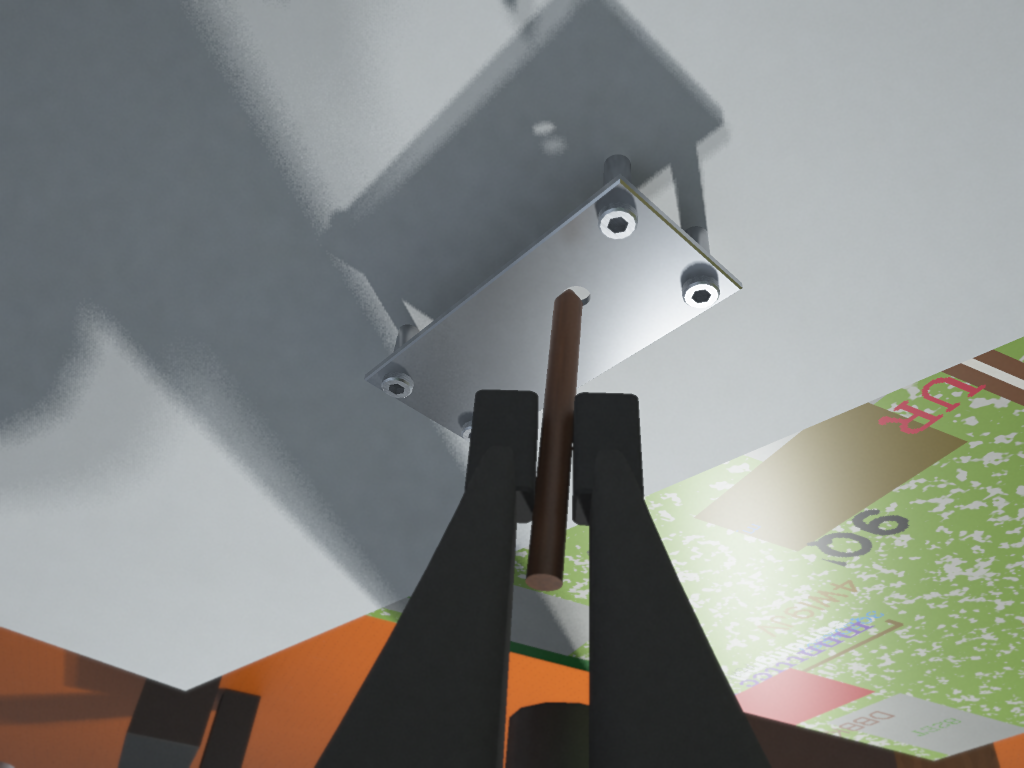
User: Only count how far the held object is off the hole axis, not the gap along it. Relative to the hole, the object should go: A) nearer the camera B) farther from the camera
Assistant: B

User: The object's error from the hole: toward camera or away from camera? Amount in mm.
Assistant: Toward camera, 7.5 mm.

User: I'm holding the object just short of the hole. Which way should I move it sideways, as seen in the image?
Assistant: Right.
